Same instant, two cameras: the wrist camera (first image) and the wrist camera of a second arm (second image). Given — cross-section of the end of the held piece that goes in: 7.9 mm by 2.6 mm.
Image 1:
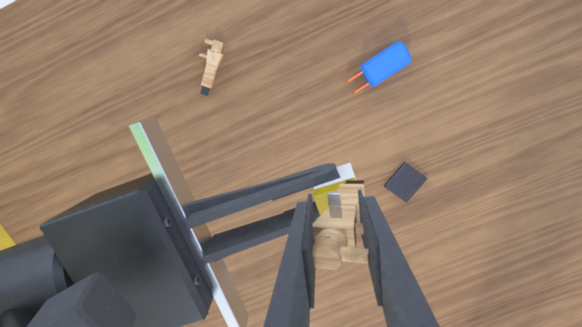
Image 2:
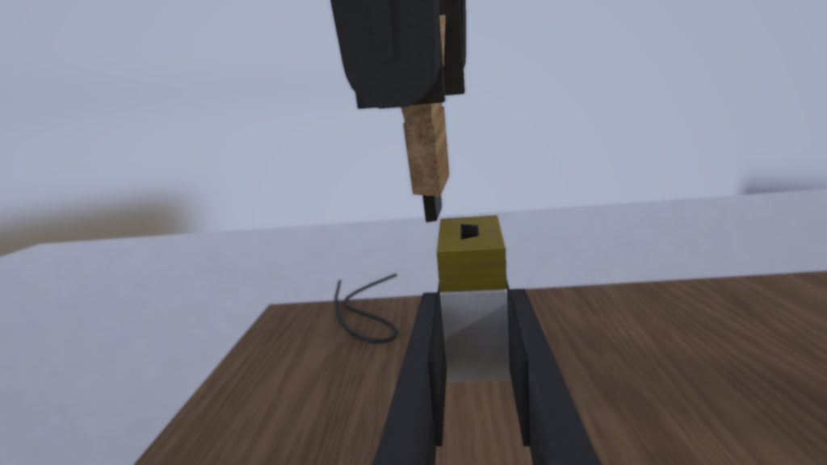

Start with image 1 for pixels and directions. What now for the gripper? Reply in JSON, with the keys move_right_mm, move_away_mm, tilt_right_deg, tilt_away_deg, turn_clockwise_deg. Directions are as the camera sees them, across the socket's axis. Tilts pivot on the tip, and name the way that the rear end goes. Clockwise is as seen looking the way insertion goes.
{"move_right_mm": -8.9, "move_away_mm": 9.4, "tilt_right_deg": 16, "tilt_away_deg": -2, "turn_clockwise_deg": -12}
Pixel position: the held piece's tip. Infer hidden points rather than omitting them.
[355, 182]
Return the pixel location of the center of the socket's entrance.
[339, 204]
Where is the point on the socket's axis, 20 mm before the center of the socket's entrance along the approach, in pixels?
[342, 225]
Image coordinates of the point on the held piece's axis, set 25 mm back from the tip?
[344, 210]
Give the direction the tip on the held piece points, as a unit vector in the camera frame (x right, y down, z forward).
[0.35, -0.36, 0.86]
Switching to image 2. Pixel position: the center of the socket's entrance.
[469, 230]
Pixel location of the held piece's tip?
[434, 214]
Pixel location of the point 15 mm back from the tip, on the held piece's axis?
[429, 160]
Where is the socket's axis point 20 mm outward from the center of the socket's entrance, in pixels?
[464, 141]
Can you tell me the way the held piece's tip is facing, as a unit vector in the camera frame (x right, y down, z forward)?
[0.12, 0.80, 0.59]
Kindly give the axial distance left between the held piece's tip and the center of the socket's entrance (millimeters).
1
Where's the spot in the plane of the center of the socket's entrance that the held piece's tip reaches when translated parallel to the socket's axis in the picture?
[435, 218]
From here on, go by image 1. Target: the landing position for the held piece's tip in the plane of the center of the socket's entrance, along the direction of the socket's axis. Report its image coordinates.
[355, 181]
